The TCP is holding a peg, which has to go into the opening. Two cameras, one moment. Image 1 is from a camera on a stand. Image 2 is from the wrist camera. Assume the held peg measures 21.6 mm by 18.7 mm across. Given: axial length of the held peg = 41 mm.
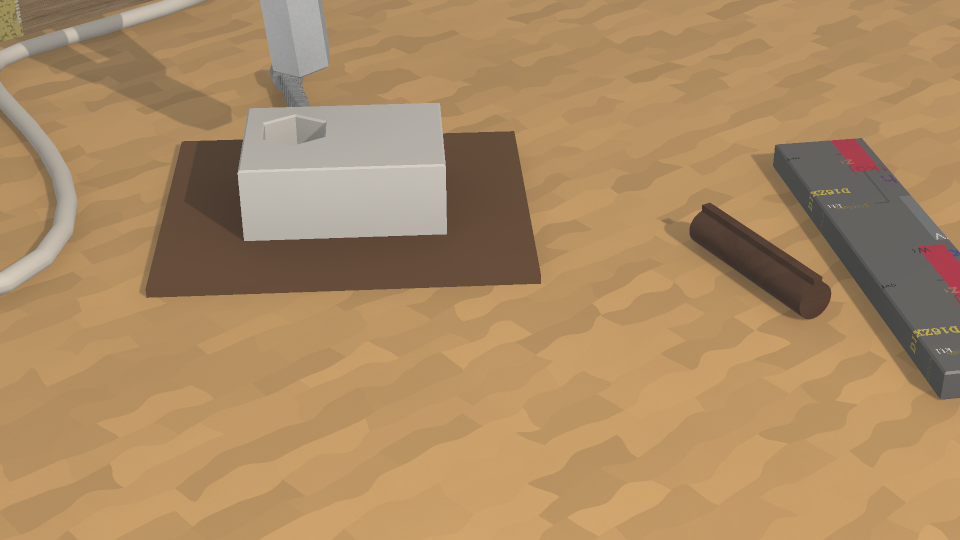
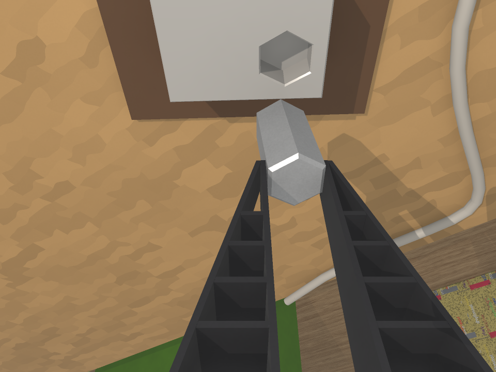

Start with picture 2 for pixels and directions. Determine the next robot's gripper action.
Swing the peg's back end 6 deg to the left and 9 deg further from the camera, pivoting on its leading end. Shift the peg 5.4 mm to the right and 17.9 mm nearer to the camera. Then slide it straight in.

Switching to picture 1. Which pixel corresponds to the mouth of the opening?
(293, 129)

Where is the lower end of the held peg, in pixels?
(302, 62)

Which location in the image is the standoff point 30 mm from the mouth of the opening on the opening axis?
(287, 45)

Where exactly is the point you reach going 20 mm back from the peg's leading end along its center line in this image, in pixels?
(293, 11)

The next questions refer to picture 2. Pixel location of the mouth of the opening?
(285, 60)

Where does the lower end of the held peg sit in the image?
(279, 122)

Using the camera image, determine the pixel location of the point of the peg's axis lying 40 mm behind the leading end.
(296, 180)

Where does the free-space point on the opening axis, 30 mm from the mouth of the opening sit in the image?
(291, 105)

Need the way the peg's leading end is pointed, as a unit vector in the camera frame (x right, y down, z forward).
[-0.07, -0.60, 0.80]

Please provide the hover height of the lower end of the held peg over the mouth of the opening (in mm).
16.3 mm

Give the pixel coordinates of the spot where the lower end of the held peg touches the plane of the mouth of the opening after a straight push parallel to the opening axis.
(276, 98)

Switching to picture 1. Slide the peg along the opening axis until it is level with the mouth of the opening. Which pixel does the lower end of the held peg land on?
(305, 106)

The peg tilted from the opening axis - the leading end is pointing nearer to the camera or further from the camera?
Further

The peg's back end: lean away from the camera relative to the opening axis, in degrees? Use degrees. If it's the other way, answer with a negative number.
-10

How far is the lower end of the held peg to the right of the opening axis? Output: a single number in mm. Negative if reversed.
4.4
